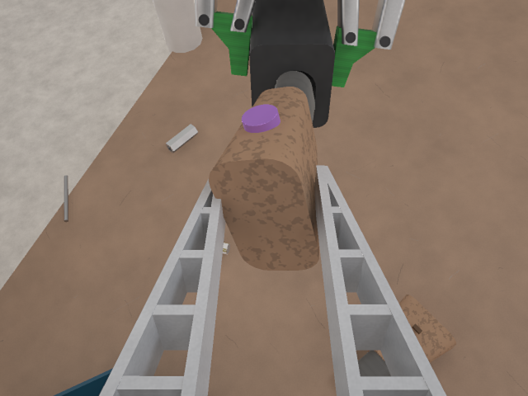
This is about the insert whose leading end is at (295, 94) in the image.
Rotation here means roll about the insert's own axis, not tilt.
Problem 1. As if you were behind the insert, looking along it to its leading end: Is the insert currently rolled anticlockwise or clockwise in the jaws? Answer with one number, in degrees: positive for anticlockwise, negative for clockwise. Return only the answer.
13
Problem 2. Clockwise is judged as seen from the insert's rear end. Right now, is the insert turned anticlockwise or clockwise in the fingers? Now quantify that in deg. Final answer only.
Anticlockwise, 13°
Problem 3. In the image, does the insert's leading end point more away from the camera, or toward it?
Away
